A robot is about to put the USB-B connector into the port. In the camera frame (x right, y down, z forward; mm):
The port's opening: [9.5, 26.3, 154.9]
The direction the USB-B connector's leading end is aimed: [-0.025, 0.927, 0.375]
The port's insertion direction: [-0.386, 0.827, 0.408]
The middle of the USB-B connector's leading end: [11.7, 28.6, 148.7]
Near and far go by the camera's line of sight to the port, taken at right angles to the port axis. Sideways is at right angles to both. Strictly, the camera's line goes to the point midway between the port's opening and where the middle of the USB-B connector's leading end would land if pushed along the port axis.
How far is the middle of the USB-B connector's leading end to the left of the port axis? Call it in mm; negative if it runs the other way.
-3.9
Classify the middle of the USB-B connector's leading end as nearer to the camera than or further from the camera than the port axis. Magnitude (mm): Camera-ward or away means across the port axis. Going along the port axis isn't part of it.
Nearer, 5.5 mm
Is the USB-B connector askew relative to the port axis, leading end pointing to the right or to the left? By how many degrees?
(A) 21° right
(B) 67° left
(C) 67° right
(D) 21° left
A
